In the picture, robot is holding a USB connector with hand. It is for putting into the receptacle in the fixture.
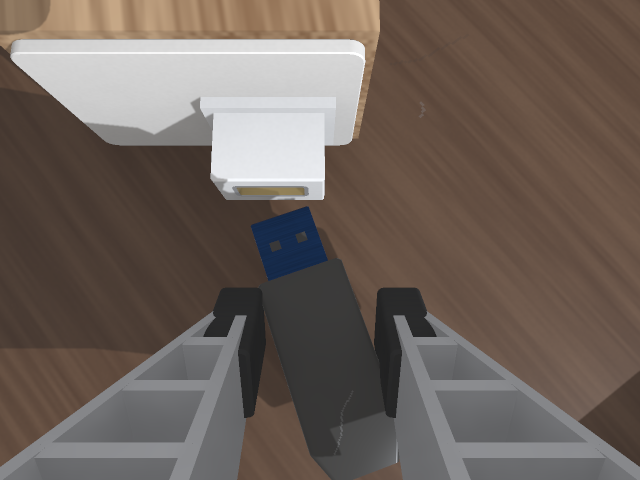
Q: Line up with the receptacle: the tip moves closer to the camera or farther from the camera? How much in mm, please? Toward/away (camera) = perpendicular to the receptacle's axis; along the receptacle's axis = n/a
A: closer, 4.0 mm
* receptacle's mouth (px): (271, 191)
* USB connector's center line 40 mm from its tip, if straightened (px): (276, 430)
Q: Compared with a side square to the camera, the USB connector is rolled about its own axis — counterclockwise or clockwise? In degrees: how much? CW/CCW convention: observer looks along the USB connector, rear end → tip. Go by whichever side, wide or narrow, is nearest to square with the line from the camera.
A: 0°
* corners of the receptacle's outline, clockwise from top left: (235, 187), (304, 187), (304, 195), (240, 195)
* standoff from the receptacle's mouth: 4.3 mm
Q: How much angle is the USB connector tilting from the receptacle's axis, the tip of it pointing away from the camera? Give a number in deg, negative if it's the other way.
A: 6
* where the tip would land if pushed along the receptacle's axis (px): (280, 197)
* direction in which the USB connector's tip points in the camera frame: [-0.33, -0.91, 0.23]
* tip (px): (280, 218)
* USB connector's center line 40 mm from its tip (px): (349, 419)
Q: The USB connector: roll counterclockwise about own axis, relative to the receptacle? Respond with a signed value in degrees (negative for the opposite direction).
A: 0
